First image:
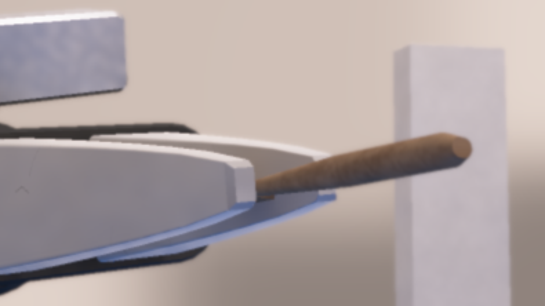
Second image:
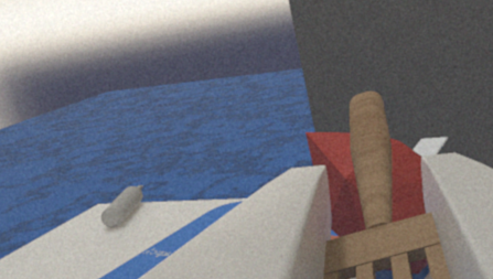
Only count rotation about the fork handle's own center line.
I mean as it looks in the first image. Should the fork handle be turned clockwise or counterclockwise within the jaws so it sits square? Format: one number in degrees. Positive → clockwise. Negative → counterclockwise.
-11

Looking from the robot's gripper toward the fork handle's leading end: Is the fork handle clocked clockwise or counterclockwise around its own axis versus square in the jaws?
Counterclockwise
